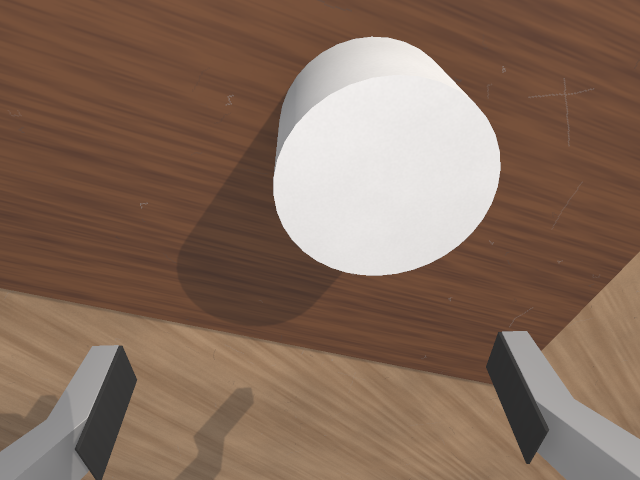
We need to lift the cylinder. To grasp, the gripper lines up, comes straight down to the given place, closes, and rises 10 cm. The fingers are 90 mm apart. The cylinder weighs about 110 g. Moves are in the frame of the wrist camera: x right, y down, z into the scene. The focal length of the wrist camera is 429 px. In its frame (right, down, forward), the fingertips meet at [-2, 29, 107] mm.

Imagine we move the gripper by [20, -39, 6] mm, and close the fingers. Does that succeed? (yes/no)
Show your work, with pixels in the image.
Open fingertips: [218, 205] and [557, 195]
Their height above the table: 45 mm
Way in: clear.
Between the pads: nothing. They close 5 mm short of it.
Answer: no
